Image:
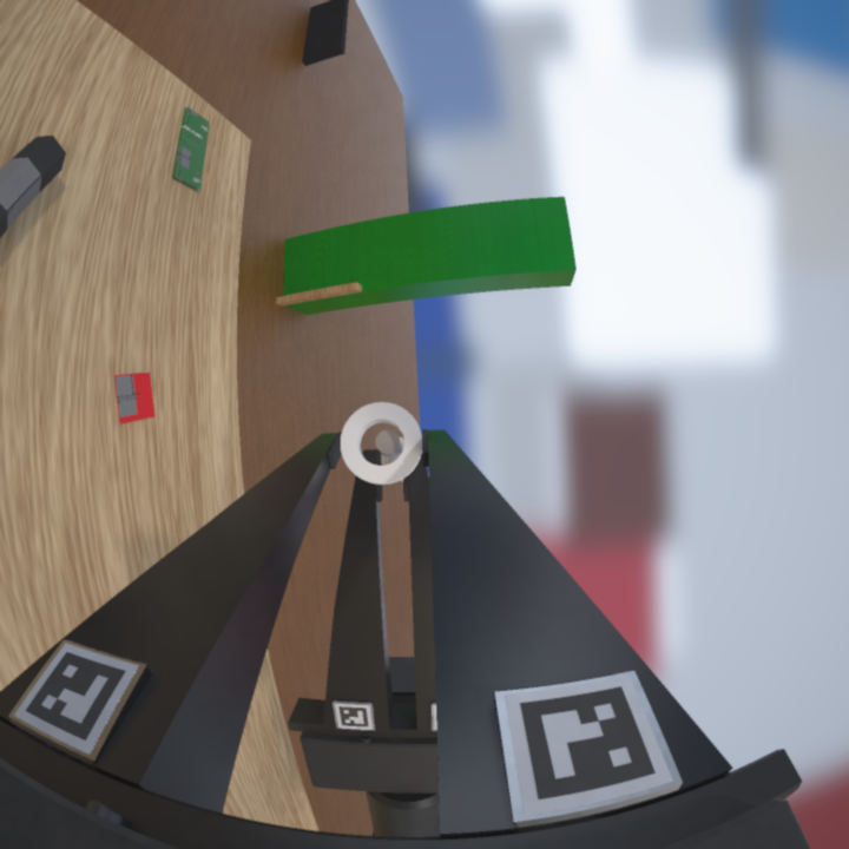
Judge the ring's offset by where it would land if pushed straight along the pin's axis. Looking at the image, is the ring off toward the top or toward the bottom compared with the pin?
It's off toward the bottom of the image.
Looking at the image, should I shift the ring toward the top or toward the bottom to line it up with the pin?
Shift it toward the top of the image.
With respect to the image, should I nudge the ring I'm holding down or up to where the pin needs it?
up
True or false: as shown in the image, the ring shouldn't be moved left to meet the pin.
True
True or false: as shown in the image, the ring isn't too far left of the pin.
False
